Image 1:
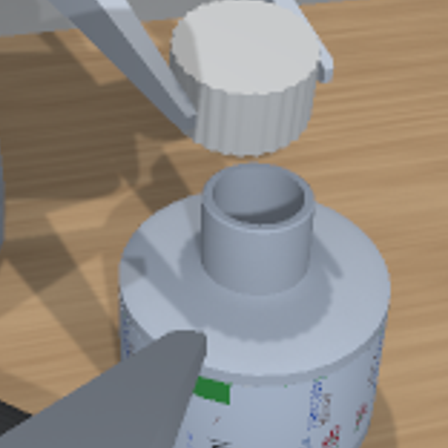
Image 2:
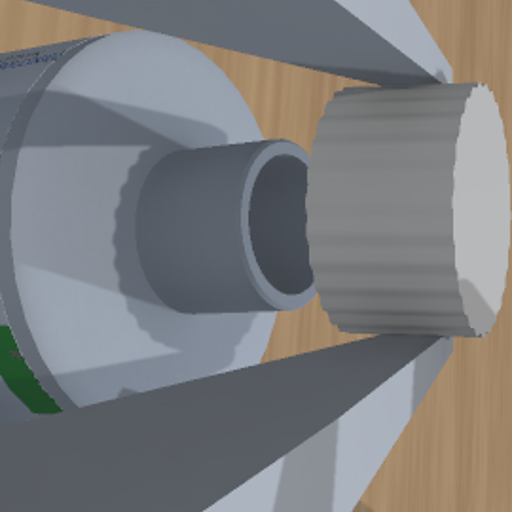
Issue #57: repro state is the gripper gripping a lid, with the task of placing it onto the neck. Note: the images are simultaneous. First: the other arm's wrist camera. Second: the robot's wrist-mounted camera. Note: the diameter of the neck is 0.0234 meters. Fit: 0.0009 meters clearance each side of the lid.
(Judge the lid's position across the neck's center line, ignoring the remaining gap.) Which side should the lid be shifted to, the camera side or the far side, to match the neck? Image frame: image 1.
The camera side, 9.3 mm.
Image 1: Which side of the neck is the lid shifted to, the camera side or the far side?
The far side, 9.3 mm.
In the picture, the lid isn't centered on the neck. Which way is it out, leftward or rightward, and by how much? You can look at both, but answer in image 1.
Leftward, 4.9 mm
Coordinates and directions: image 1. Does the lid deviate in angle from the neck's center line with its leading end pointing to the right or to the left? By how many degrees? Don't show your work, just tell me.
Left, 2°
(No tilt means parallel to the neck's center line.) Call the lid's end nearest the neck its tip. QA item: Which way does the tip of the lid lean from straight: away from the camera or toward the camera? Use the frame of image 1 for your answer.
The tip leans 11° away from the camera.
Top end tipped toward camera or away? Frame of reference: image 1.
toward
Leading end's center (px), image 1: [239, 104]
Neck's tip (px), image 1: [258, 194]
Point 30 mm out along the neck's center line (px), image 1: [266, 70]
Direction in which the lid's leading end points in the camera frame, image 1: [-0.03, 0.76, 0.65]
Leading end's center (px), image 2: [352, 210]
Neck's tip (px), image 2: [290, 224]
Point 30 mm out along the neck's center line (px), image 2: [494, 208]
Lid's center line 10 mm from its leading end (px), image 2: [431, 209]
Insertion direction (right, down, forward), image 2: [-0.89, 0.08, 0.44]
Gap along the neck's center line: 15.9 mm
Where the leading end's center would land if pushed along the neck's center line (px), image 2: [244, 218]
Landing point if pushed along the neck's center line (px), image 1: [236, 166]
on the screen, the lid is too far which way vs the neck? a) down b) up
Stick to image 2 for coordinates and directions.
b
